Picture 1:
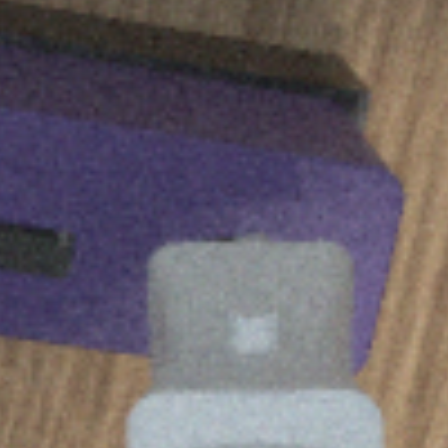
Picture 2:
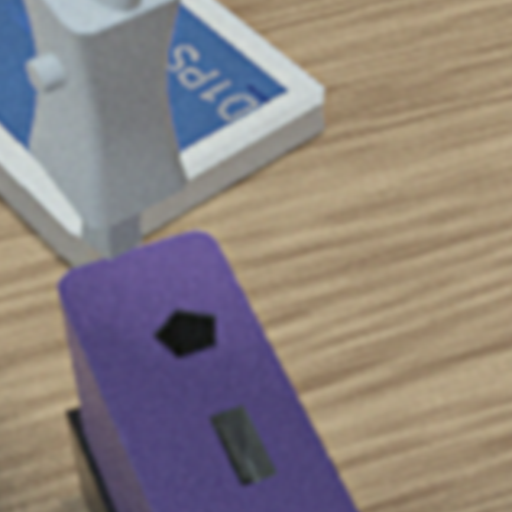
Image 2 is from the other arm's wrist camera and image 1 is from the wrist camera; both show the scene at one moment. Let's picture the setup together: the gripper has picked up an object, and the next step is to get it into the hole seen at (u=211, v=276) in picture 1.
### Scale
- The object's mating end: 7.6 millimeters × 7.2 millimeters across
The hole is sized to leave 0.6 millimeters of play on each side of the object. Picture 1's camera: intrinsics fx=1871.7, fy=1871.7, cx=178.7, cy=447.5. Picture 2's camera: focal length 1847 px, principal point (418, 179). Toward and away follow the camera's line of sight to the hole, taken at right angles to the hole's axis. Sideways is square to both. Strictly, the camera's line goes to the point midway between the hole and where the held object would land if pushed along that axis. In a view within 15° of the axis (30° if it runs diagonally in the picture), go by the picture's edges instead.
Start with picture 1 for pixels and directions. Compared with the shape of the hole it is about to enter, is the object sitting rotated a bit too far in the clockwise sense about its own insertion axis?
No
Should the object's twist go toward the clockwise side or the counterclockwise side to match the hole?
clockwise
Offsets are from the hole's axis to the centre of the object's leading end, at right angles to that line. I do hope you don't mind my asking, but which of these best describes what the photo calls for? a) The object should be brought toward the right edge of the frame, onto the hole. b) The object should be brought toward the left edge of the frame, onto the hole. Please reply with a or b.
b
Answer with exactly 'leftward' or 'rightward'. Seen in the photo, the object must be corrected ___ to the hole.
leftward
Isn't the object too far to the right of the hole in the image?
Yes
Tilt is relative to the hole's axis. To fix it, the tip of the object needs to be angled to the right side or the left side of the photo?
It needs to be angled to the left side.
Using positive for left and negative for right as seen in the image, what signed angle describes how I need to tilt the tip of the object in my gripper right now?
7°
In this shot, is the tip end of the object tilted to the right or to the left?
It's tilted to the right.
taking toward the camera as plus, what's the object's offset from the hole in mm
+7 mm
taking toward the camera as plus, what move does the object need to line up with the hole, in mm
-7 mm
